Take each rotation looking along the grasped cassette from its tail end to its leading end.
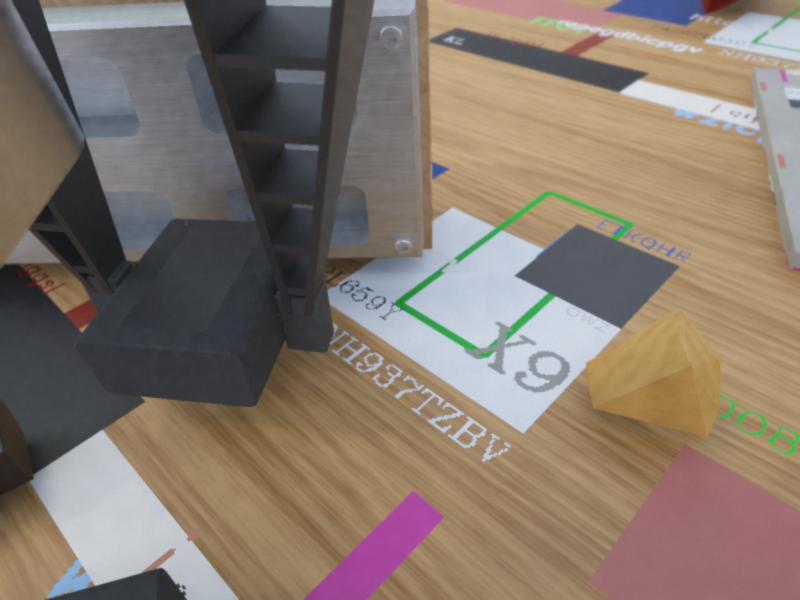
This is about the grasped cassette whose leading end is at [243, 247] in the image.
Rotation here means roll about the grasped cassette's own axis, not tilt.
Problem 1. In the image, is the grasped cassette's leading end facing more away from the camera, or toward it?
away

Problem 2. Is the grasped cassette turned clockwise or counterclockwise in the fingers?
counterclockwise

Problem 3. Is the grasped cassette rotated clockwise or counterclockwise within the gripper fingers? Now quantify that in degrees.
counterclockwise, 3°
